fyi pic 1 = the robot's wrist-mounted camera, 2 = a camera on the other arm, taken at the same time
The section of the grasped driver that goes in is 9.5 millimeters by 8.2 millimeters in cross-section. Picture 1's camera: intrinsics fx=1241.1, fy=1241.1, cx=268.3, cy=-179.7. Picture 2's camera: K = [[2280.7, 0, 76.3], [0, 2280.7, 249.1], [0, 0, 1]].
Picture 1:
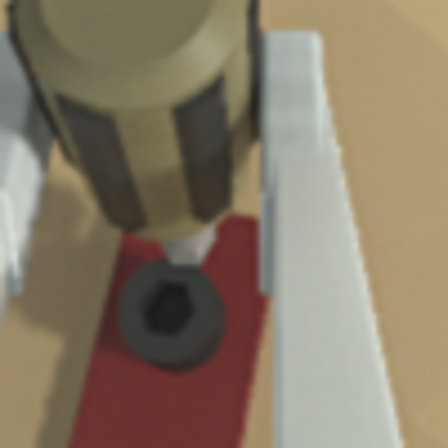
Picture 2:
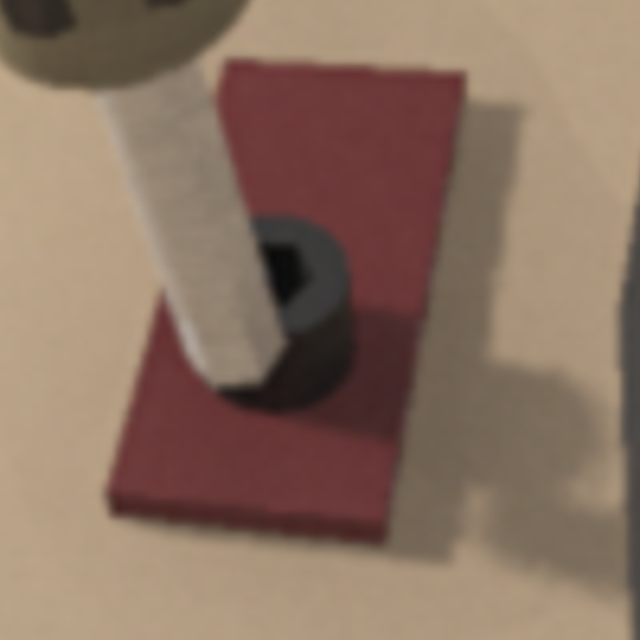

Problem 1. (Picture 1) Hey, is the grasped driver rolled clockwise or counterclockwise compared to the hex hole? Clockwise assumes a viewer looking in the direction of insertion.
counterclockwise
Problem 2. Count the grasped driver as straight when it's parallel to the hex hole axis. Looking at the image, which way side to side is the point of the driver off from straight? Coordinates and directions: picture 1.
Left
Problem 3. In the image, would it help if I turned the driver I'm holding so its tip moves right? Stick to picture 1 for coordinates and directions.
Yes
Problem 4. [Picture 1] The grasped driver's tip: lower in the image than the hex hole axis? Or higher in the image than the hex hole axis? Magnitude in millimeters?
higher, 11 mm
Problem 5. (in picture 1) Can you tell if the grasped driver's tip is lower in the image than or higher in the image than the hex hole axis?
higher
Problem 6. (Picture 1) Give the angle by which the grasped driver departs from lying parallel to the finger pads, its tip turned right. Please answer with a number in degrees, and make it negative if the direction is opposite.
0
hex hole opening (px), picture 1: (167, 308)
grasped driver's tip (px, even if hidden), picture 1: (186, 239)
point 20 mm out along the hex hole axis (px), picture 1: (143, 282)
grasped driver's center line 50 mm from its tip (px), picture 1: (166, 148)
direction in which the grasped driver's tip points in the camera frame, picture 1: [0.00, 0.53, 0.85]
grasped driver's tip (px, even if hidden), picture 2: (237, 353)
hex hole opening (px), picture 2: (267, 274)
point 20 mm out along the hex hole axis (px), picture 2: (249, 134)
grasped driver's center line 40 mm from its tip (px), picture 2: (142, 61)
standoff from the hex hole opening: 1 mm
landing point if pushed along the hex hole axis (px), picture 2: (238, 359)
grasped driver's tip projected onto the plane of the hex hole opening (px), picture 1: (187, 240)
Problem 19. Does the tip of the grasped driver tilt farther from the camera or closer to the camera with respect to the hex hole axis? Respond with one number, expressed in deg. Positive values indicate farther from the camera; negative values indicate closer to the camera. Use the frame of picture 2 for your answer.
-1
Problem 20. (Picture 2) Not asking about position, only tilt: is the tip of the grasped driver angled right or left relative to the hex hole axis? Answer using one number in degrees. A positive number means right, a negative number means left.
6
